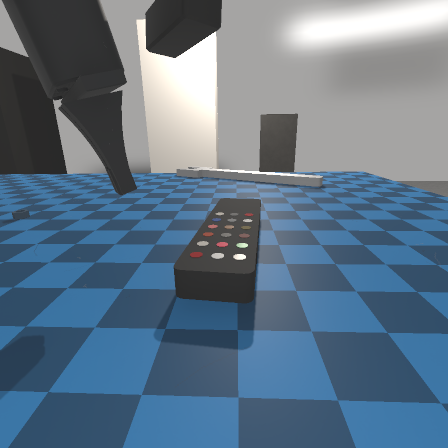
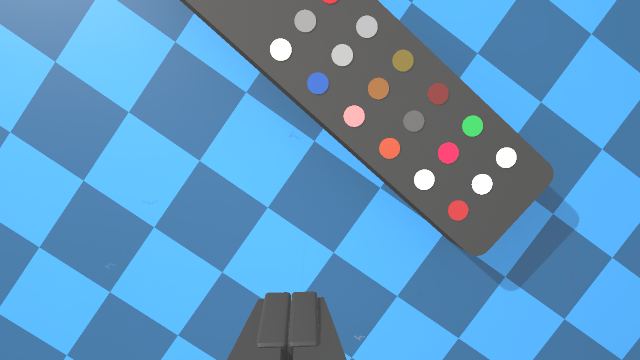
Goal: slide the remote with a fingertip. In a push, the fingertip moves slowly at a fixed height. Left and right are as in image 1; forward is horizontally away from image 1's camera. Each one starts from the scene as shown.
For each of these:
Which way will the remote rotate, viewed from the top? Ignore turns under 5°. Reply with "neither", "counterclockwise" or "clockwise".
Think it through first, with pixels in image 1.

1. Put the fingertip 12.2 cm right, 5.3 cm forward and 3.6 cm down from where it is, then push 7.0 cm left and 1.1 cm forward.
Center of mass: [231, 232]
Path: [292, 217] to [211, 215]
Looking along the push, its line passes 3.9 cm right of the center of mass.
Pushing on the right turns it counterclockwise.
Answer: counterclockwise

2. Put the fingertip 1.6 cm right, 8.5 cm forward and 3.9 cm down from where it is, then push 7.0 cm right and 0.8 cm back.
Center of mass: [231, 232]
Path: [176, 212] to [248, 214]
Looking along the push, its line passes 5.6 cm left of the center of mass.
Pushing on the left turns it clockwise.
Answer: clockwise

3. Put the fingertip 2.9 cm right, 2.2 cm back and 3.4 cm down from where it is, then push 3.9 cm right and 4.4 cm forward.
Center of mass: [231, 232]
Path: [168, 251] to [231, 226]
Looking along the push, its line passes 0.1 cm left of the center of mass.
The fingertip meets that side 57° from head-on, so it slides along it, and the force ends up right of the center of mass.
That turns it counterclockwise.
Answer: counterclockwise

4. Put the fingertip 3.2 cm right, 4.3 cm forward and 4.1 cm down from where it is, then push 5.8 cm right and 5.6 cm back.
Center of mass: [231, 232]
Path: [187, 228] to [267, 255]
Looking along the push, its line passes 1.0 cm right of the center of mass.
Pushing on the right turns it counterclockwise.
Answer: counterclockwise

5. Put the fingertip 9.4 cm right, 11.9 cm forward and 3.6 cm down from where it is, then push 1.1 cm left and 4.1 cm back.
Center of mass: [231, 232]
Path: [253, 200] to [246, 210]
The line of the push goes through the center of mass.
That leaves almost no lever to turn it.
Answer: neither
